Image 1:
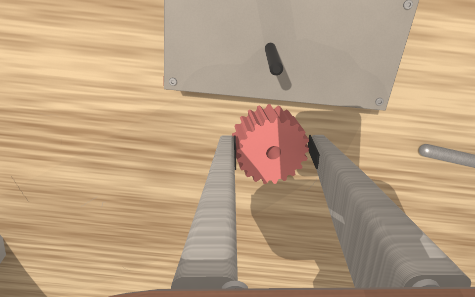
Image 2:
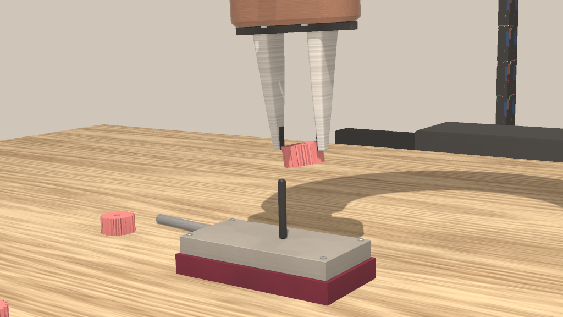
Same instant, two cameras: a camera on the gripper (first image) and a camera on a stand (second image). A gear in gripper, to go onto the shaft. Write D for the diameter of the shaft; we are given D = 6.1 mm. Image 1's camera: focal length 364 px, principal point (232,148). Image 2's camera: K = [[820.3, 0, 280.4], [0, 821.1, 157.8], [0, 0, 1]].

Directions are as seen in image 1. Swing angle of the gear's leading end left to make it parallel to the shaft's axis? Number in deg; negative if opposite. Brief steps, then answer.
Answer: Leading end at (265,136)
10 mm back along its center line: (270,146)
If it were straight, that would be at (266,146)
The difference has a component of 3.6 px right
At about 2.3 px/mm, that's 3.6 / 2.3 = 1.6 mm
Its tail end leans asin(1.6 / 10) = 9° that way, so its leading end points left
=> -9

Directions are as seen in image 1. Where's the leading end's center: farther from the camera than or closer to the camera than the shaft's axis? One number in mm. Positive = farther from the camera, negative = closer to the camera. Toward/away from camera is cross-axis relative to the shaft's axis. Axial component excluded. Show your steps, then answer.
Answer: Image 1: leading end at (265,136), shaft at (276,69)
Image 2: leading end at (304,164), shaft at (281,179)
Let g be the gap along the axis, d the offset away from image 1's camera, and s the offset to the right in image 1
s ≈ -10.4 mm
In image 1 it looks 27.2 mm out along the axis: 0.27 g + 0.96 d + 0.11 s = 27.2
In image 2 it looks 11.2 mm out along the axis: 0.98 g + 0.19 d + 0.06 s = 11.2
Solving: g = 6.7 mm, d = 27.6 mm
=> 27.6

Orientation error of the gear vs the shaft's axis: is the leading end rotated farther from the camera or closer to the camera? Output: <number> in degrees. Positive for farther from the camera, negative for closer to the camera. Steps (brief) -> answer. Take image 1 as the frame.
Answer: Leading end at (265,136)
10 mm back along its center line: (270,146)
If it were straight, that would be at (266,146)
The difference has a component of 0.9 px farther from the camera
At about 2.04 px/mm, that's 0.9 / 2.04 = 0.4 mm
Its tail end leans asin(0.4 / 10) = 2° that way, so its leading end points closer to the camera
=> -2

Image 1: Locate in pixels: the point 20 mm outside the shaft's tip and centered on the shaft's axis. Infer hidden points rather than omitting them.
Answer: (280,83)

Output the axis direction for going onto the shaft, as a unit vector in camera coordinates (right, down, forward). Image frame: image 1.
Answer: [0.03, -0.46, 0.89]

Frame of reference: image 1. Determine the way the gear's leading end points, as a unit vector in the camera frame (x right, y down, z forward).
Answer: [-0.13, -0.46, 0.88]

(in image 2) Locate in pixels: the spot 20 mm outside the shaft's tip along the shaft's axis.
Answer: (281,152)

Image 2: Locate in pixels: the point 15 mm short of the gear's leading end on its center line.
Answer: (301,144)

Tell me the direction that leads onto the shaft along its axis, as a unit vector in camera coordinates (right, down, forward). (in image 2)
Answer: [0.02, 0.98, 0.17]

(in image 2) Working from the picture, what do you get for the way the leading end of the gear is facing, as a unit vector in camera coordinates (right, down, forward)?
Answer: [0.16, 0.98, 0.08]

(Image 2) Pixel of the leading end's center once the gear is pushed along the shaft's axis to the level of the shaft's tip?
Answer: (304,172)

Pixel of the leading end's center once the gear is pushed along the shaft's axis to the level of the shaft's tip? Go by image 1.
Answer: (264,130)

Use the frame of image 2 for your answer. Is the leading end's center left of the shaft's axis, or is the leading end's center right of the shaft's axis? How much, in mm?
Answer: Right, 17.6 mm

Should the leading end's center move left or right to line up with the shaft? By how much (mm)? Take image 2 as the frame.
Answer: Left, 17.6 mm

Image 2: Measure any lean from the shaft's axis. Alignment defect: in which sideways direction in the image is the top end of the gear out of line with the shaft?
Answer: Left
